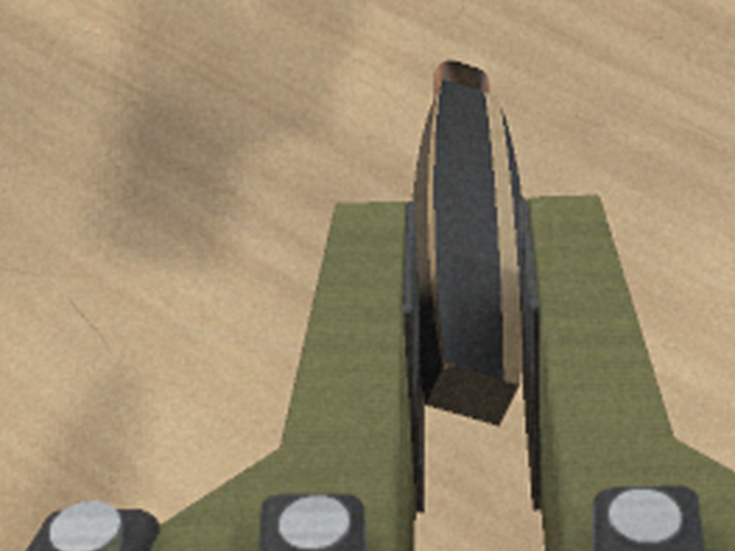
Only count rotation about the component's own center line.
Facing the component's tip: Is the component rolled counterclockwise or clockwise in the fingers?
Counterclockwise
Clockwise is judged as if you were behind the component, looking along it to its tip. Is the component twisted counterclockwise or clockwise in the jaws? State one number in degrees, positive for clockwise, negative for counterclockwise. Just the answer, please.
22
